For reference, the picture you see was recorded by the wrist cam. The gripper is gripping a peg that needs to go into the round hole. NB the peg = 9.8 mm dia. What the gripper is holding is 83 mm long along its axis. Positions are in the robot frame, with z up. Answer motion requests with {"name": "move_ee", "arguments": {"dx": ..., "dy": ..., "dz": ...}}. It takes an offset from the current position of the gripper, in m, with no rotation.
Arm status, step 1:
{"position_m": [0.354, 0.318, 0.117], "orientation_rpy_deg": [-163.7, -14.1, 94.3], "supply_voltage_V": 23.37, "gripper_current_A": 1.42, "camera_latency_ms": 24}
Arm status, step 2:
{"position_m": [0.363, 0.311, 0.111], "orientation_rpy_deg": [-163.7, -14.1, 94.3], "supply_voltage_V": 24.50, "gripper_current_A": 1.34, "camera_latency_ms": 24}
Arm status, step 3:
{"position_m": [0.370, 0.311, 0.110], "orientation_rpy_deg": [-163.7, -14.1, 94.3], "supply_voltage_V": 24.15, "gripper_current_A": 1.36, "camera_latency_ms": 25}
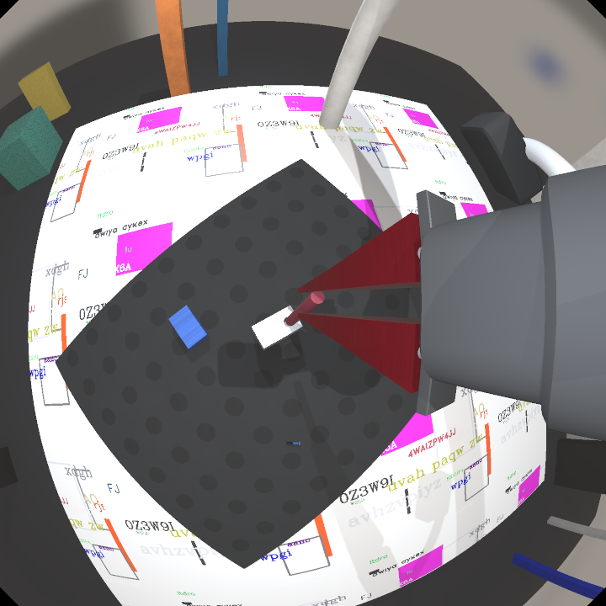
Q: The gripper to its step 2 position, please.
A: {"name": "move_ee", "arguments": {"dx": -0.007, "dy": 0.000, "dz": 0.001}}
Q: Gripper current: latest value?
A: 1.36 A
